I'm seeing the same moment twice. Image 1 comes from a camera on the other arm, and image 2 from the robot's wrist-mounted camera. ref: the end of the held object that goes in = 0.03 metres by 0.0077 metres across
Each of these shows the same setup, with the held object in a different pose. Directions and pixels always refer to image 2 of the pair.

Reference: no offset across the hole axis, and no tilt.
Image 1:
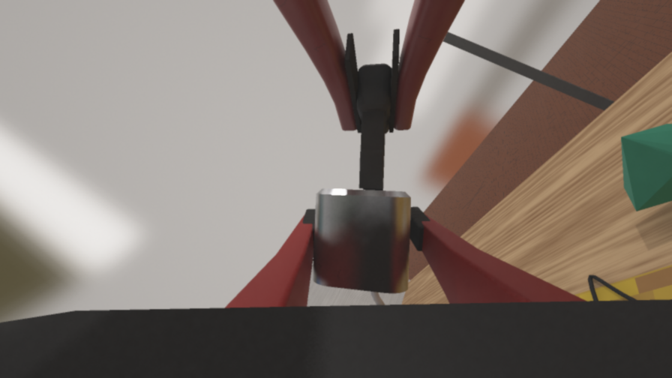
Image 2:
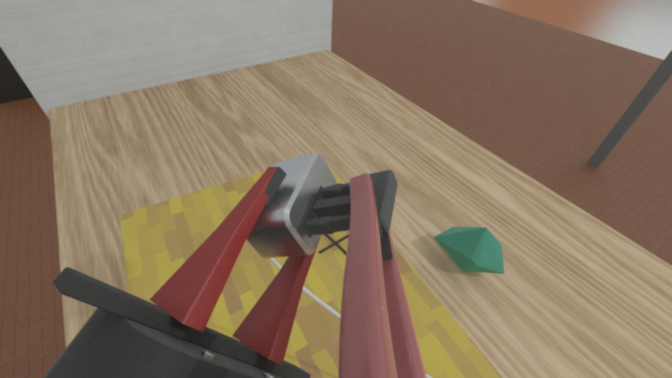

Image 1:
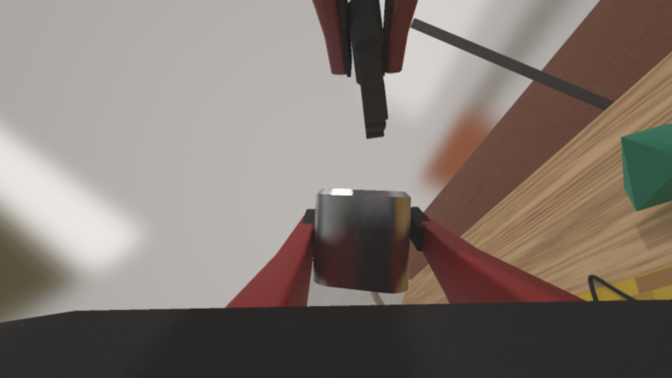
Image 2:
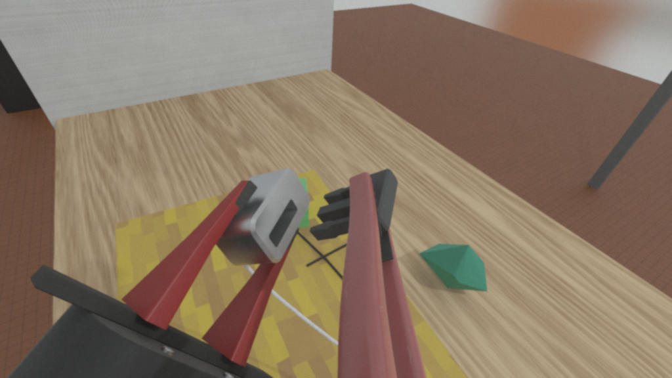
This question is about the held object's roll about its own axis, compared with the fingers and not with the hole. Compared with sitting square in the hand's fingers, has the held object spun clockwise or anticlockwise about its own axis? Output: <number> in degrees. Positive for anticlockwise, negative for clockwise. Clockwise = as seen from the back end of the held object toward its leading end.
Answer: 0

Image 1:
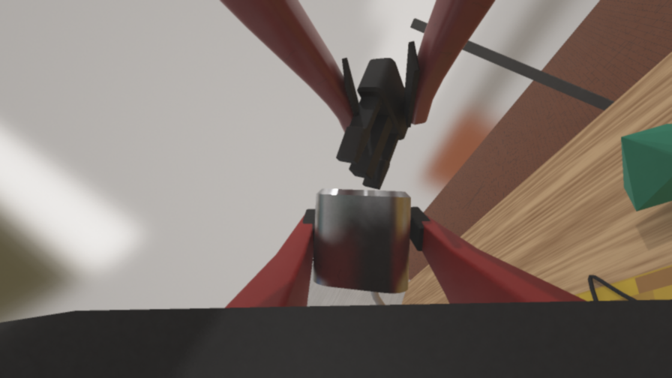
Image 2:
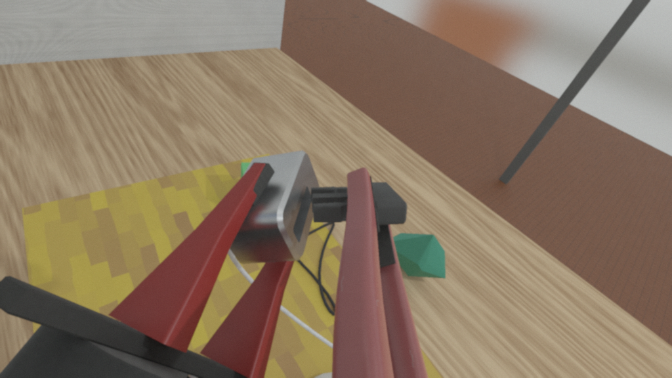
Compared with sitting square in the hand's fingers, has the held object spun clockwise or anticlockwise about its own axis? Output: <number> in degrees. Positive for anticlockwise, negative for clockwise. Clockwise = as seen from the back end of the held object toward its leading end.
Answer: -16

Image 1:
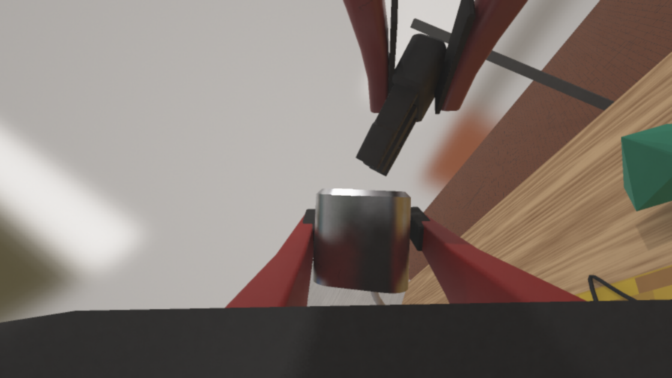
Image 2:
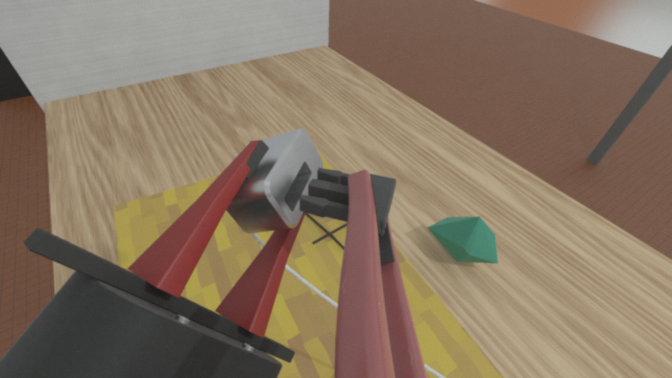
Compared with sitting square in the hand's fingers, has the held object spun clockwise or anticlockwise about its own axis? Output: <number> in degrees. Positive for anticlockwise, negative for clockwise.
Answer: -7
